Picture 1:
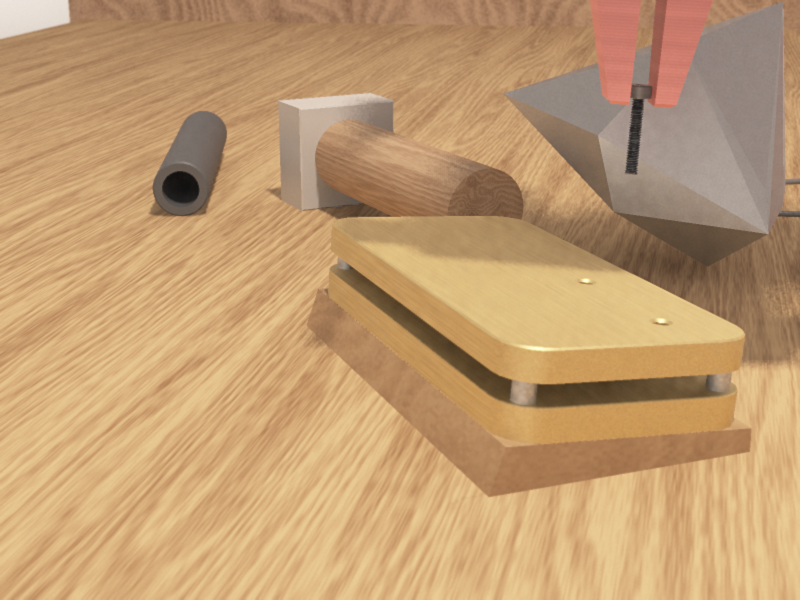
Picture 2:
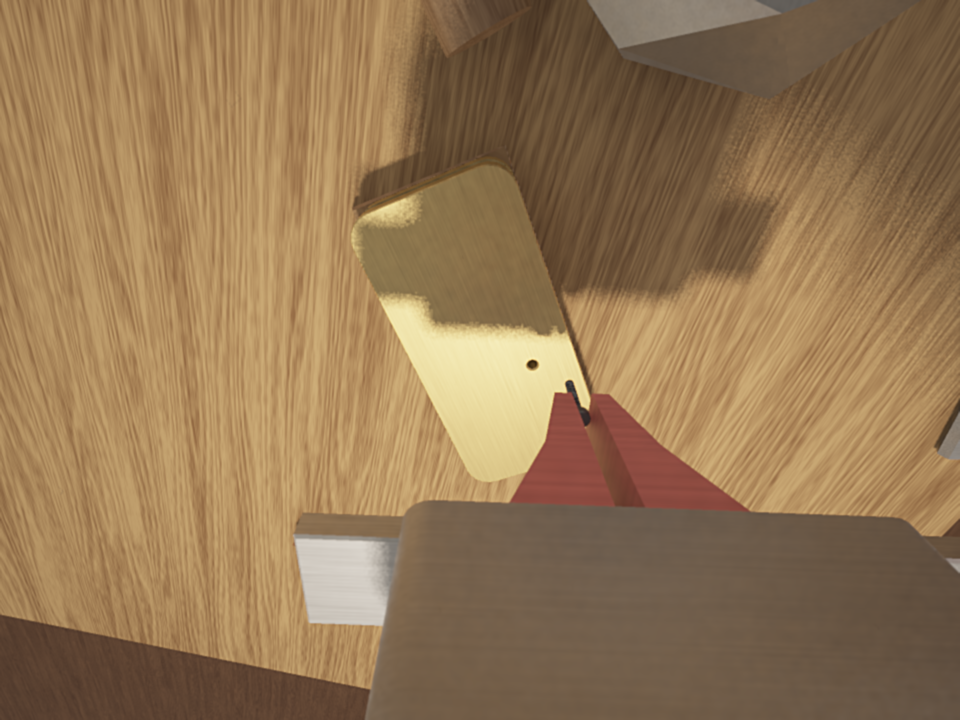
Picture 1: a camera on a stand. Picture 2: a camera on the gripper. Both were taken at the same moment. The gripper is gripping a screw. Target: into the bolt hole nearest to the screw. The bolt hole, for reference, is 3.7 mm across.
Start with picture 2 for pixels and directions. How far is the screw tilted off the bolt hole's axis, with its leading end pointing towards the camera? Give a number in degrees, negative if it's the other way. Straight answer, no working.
-1
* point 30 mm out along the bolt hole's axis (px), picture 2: (541, 412)
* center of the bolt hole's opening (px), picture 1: (585, 281)
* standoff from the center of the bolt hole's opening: 24.1 mm
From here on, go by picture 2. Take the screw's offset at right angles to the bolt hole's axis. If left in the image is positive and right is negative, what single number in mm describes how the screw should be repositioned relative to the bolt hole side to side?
+10.2 mm
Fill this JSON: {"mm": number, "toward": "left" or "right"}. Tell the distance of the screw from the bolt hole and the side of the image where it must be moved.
{"mm": 10.2, "toward": "left"}
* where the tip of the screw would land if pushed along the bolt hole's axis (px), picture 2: (558, 347)
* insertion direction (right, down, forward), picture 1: [-0.07, 0.96, 0.26]
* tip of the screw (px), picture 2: (569, 383)
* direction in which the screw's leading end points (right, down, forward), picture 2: [0.02, -0.46, 0.89]
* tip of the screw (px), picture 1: (630, 174)
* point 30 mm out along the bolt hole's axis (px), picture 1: (599, 150)
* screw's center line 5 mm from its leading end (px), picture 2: (571, 391)
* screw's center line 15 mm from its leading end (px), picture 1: (637, 108)
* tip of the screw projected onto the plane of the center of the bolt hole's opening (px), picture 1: (619, 276)
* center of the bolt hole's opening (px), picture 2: (532, 365)
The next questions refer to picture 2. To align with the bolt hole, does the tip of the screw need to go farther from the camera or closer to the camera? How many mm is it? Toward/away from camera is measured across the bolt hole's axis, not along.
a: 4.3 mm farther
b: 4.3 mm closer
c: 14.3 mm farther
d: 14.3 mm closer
a
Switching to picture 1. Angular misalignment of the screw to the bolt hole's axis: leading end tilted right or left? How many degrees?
1 deg right
